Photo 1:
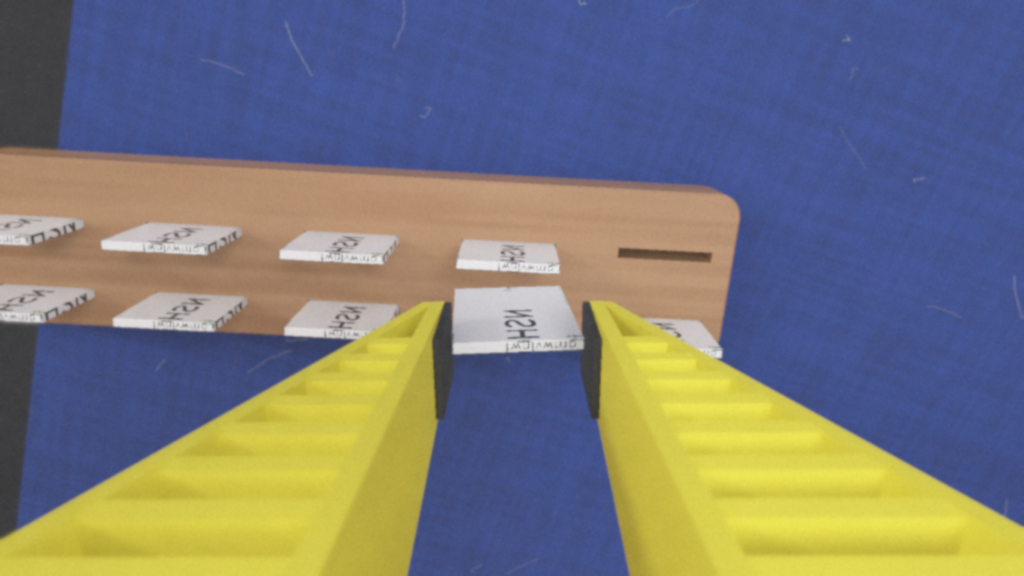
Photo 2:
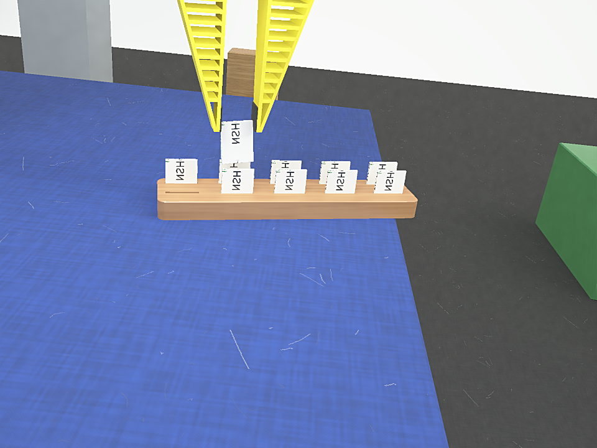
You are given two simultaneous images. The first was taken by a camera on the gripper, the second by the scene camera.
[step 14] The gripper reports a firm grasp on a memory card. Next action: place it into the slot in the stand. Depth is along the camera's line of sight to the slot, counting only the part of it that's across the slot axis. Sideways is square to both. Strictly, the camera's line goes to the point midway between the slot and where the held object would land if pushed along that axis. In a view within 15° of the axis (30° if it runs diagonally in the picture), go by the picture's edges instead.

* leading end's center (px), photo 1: [507, 291]
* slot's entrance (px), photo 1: [664, 255]
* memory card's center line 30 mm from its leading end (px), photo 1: [517, 342]
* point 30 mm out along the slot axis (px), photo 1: [696, 290]
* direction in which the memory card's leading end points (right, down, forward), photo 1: [-0.07, -0.31, 0.95]
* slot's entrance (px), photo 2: [182, 192]
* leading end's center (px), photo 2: [237, 162]
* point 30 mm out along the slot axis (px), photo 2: [182, 154]
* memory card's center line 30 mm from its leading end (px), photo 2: [236, 123]
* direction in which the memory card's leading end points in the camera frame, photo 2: [-0.02, 0.89, 0.45]
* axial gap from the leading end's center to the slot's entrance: 2.26 cm
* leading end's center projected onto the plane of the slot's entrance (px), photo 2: [235, 190]
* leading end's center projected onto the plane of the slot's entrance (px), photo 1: [508, 265]
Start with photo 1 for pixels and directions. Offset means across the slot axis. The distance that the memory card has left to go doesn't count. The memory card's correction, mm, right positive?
38.7 mm
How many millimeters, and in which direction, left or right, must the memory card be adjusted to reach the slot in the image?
38.7 mm, right
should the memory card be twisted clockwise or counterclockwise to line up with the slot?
clockwise
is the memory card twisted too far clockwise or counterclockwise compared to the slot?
counterclockwise
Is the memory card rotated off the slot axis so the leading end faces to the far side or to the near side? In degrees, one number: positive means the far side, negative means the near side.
-2
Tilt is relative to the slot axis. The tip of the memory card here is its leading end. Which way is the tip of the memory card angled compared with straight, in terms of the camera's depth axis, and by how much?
Toward the camera, 2°
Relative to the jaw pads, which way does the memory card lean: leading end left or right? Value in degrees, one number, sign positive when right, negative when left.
-4
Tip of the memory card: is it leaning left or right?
Left.
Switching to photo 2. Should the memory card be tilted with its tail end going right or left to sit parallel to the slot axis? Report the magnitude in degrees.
right, 4 degrees
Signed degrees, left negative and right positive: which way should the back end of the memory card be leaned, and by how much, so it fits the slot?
+4°
